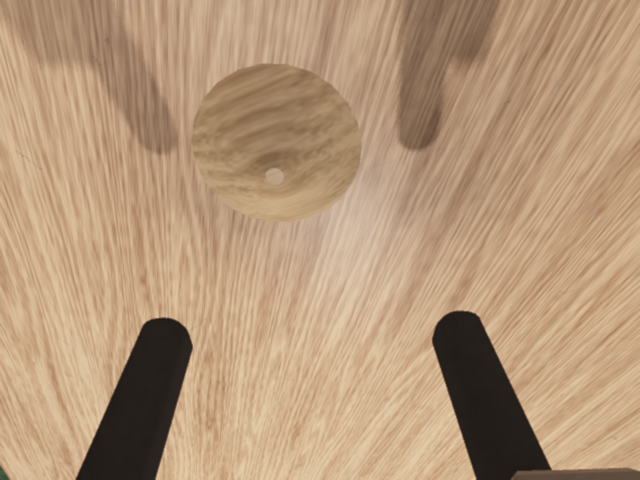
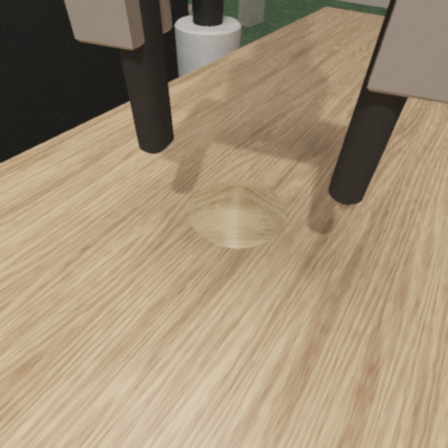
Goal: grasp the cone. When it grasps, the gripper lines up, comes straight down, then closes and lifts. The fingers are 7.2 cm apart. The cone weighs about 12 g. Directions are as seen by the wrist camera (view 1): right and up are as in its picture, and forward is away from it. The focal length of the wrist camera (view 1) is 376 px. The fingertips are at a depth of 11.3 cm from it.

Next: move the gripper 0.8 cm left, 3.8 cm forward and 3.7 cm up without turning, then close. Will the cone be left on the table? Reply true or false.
true

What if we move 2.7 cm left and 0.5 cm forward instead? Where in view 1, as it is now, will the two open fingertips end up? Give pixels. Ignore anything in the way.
(109, 329) and (341, 324)

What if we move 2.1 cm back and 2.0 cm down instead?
(162, 440) and (457, 431)
